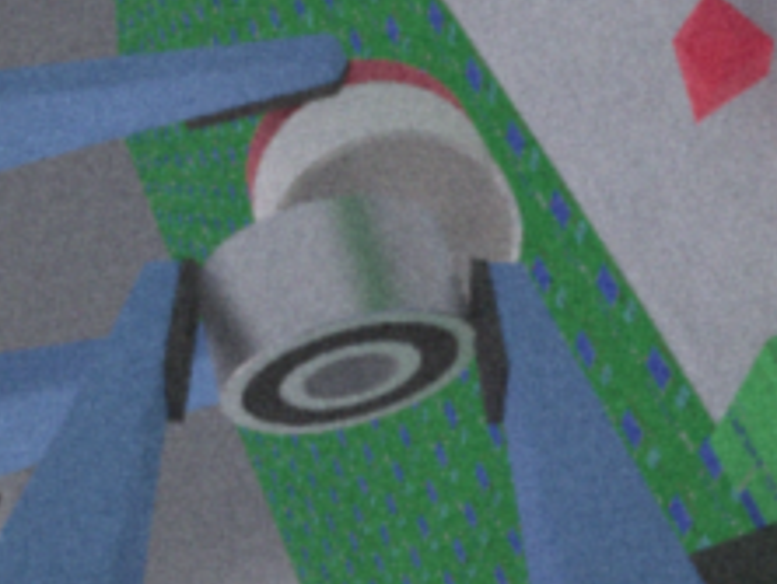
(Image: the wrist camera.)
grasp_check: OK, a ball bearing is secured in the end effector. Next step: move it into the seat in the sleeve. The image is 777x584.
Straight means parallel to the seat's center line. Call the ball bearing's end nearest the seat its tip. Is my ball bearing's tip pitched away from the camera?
No.

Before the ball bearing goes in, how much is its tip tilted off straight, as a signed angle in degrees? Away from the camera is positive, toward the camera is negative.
-32°

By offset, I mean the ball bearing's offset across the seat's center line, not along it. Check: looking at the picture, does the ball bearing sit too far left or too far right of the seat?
Too far left

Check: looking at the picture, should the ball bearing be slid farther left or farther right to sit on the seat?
Farther right

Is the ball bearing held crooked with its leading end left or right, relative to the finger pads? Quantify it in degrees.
14° left

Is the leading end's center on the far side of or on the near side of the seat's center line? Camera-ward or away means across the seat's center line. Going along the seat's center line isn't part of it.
near side

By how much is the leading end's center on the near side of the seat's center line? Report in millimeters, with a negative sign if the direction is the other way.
7

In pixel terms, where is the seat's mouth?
x=394, y=249

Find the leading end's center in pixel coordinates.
x=320, y=266

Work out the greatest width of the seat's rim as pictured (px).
243

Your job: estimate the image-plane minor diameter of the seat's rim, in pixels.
209

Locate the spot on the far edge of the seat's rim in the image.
x=424, y=345

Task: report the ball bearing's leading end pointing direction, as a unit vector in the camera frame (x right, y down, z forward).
[-0.23, -0.87, 0.44]

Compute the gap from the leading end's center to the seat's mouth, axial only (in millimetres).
10

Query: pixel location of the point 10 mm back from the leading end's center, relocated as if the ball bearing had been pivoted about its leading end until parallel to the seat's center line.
x=330, y=301

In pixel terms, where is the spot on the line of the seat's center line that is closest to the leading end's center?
x=407, y=281

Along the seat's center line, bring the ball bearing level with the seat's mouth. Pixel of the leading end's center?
x=311, y=234
